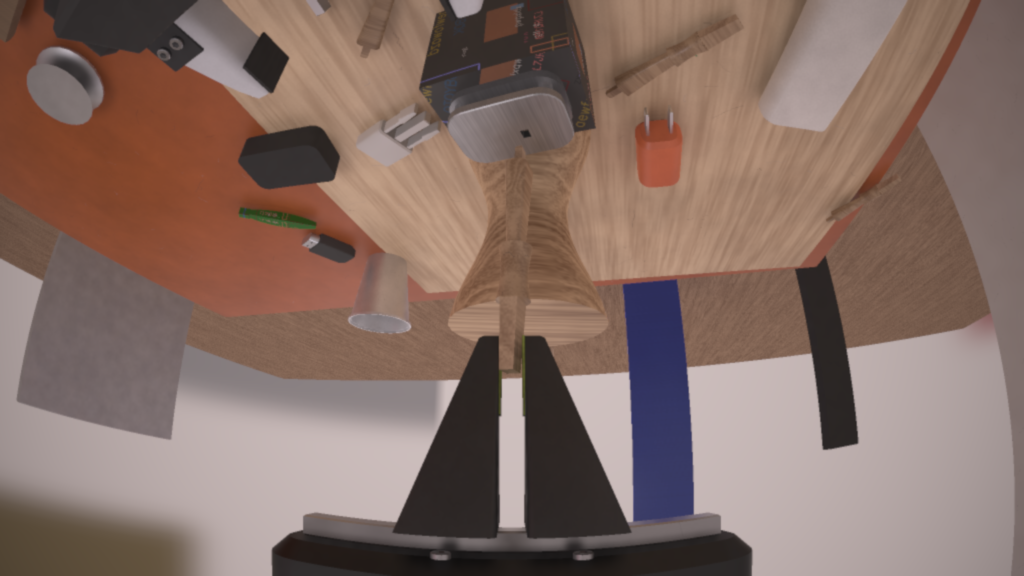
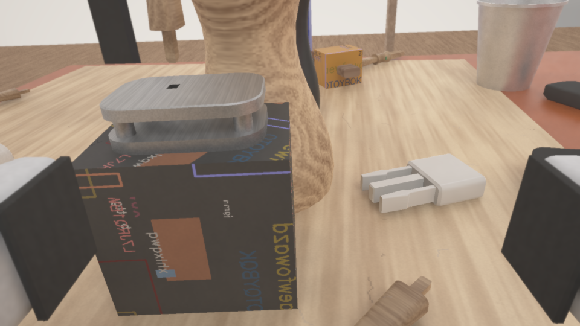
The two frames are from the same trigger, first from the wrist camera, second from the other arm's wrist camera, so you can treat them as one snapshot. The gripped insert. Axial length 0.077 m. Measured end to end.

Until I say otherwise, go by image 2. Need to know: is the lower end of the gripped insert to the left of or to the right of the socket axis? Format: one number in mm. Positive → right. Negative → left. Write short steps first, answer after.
Leading end at x=173, y=61, socket at x=173, y=86
Gap along the axis ≈ 7.1 mm
Pushed straight in, it lands at x=178, y=87
Its miss has a component of 4.6 px right
Scale that way ≈ 3.66 px/mm
Offset = 4.6 / 3.66 = 1.3 mm
Answer: 1.3

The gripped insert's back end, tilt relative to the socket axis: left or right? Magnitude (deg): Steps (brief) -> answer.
Leading end at x=173, y=61
10 mm back along its center line: x=167, y=23
If it were straight, that would be at x=166, y=23
The difference has a component of 1.4 px right
At about 3.98 px/mm, that's 1.4 / 3.98 = 0.4 mm
Its back end leans asin(0.4 / 10) = 2° that way, so its leading end points left
Answer: right, 2°
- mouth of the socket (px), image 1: x=525, y=133
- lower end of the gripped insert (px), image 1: x=520, y=147
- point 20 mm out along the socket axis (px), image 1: x=526, y=178
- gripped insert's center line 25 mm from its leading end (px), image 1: x=517, y=208
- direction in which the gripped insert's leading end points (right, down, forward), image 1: [0.05, -0.93, 0.37]
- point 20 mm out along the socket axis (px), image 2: x=158, y=11
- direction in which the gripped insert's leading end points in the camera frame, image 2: [0.01, 0.88, 0.47]
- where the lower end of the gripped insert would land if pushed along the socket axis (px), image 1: x=520, y=133
